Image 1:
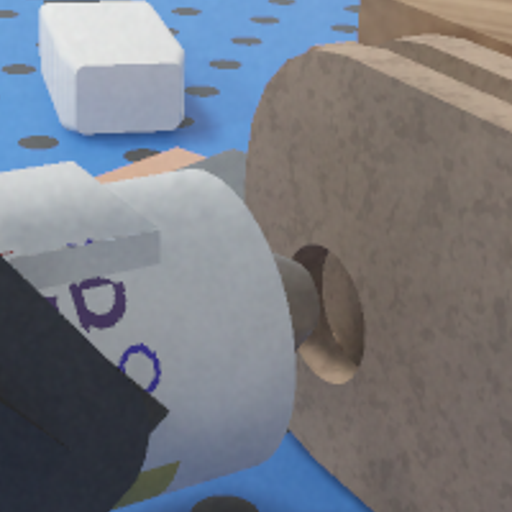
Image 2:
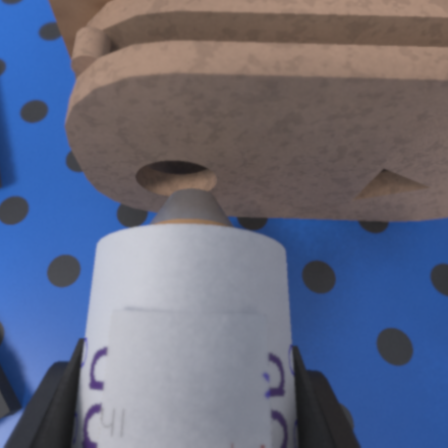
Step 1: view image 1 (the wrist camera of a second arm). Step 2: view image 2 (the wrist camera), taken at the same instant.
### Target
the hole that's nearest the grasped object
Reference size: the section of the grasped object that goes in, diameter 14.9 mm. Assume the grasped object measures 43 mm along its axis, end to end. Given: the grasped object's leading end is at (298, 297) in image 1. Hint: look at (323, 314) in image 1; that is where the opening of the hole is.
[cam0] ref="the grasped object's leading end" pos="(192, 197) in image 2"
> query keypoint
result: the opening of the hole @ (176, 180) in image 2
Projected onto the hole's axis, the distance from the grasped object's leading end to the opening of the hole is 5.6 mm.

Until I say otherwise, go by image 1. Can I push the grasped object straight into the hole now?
No. Shift the grasped object 2.3 mm down in the image and 5.2 mm farther from the camera. Then push it straight in.
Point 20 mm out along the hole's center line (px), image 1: (161, 354)
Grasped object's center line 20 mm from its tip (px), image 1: (126, 339)
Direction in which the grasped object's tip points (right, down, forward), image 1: [0.85, -0.16, 0.51]
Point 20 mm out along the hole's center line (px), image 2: (171, 284)
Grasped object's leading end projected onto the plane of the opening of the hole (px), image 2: (193, 169)
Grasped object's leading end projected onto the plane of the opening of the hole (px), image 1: (343, 287)
